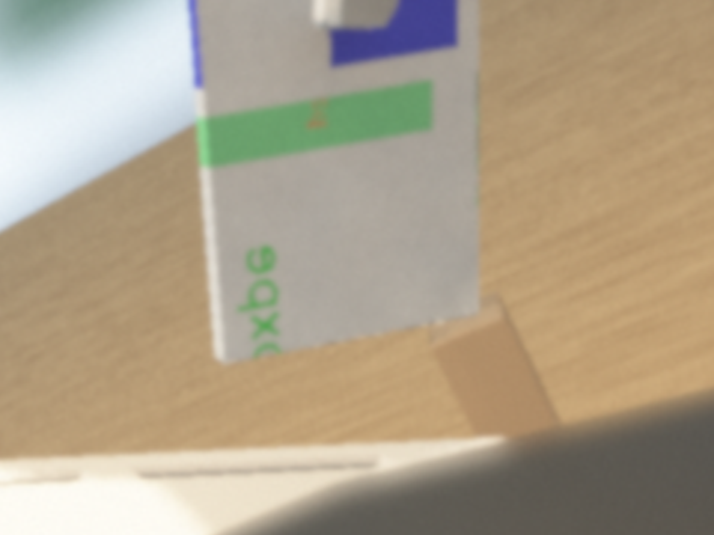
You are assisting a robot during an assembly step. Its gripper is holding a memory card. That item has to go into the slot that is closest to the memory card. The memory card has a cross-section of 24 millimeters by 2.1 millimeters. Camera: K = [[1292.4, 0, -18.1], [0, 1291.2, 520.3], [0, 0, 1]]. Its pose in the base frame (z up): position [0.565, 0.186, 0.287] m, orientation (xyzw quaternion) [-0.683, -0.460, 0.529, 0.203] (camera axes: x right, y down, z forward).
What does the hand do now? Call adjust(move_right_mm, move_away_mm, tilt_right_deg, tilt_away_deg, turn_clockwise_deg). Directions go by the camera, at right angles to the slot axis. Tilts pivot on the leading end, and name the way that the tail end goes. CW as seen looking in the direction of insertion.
adjust(-6.3, 1.6, 8, 4, 0)
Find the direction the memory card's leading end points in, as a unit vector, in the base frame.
[0.05, -0.41, -0.91]
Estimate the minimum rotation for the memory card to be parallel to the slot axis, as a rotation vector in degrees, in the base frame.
[-9, -2, 1]
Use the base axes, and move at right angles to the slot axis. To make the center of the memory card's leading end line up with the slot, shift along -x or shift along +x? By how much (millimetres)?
3 mm -x
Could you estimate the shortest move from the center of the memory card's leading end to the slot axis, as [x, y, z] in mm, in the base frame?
[-3.2, -4.9, 2.8]
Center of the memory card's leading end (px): (347, 337)
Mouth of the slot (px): (265, 466)
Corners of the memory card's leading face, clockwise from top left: (215, 359), (466, 311), (478, 315), (224, 364)
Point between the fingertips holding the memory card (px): (332, 27)
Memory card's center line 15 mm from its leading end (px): (340, 165)
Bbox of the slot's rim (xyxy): [136, 456, 391, 476]
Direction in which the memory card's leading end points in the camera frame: [0.14, 0.92, 0.37]
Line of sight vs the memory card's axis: 75°
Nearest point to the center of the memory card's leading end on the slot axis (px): (276, 330)
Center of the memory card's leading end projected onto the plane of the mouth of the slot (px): (333, 476)
